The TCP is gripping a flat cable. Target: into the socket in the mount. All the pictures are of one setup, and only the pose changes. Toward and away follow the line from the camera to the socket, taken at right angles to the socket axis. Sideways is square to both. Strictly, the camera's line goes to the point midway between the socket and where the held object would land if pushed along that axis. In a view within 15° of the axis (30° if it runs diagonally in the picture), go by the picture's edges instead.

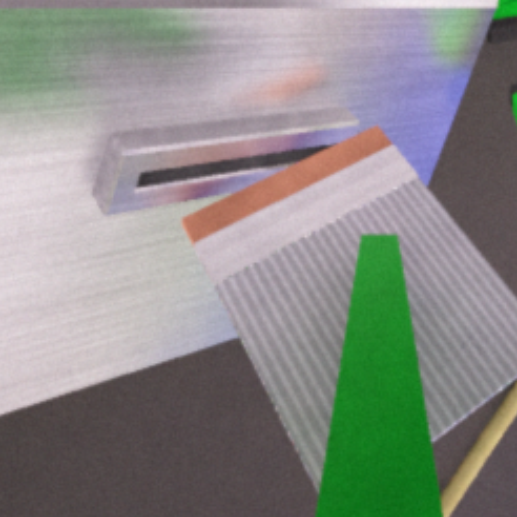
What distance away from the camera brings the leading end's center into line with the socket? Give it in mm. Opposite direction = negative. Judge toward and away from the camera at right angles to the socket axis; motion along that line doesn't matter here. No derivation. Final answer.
-4

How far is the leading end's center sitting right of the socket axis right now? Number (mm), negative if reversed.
+3

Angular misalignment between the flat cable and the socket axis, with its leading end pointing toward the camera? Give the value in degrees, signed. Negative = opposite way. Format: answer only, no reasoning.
+5

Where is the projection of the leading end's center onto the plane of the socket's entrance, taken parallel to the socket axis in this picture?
[279, 162]

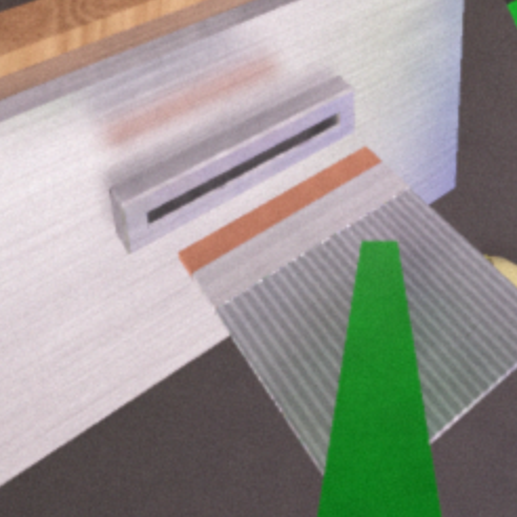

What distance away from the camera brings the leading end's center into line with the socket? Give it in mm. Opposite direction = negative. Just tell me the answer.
0

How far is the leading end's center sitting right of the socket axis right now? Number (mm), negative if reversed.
0

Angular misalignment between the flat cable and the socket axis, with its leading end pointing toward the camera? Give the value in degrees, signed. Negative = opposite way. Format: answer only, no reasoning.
0

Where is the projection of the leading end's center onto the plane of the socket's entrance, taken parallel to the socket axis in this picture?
[251, 165]
